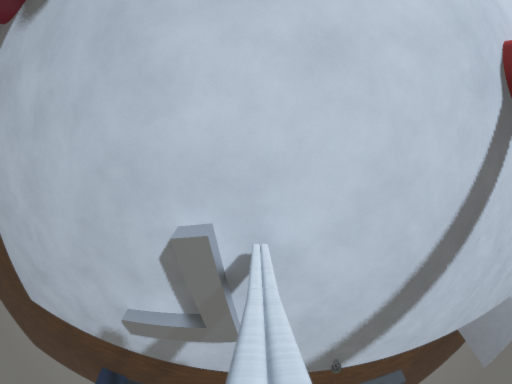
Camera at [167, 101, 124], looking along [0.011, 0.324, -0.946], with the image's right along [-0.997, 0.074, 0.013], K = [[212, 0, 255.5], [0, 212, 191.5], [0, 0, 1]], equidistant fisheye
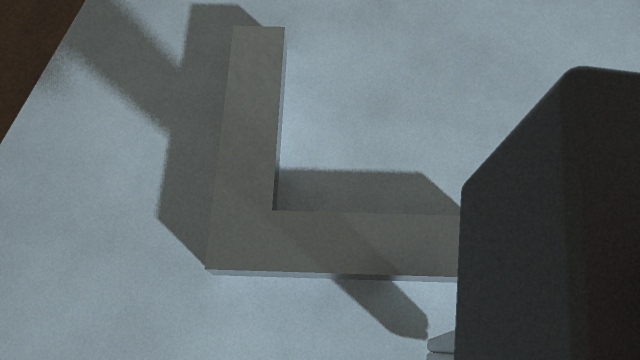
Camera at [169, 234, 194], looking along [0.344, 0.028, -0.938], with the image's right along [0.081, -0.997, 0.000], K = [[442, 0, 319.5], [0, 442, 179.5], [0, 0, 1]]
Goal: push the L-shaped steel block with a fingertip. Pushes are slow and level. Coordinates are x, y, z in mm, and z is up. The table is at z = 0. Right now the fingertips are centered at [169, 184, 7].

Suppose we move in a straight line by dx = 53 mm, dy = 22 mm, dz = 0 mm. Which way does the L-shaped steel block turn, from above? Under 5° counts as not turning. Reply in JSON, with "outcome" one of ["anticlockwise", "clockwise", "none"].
{"outcome": "anticlockwise"}

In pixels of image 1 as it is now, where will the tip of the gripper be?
[191, 278]

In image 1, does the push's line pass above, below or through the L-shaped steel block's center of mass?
Above it

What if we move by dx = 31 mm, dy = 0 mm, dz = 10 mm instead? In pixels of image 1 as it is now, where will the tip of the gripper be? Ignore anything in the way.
[211, 263]
